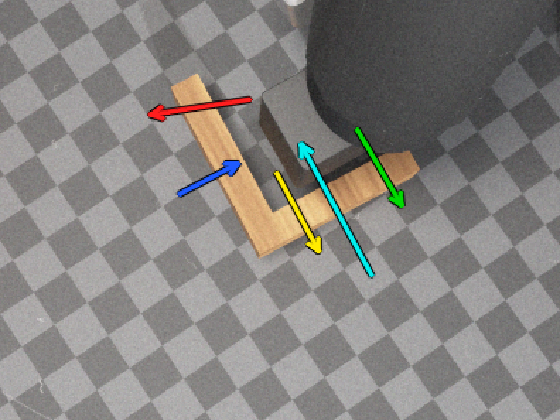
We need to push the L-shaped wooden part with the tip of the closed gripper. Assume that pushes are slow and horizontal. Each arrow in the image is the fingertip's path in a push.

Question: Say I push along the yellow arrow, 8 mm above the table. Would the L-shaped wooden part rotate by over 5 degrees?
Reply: No
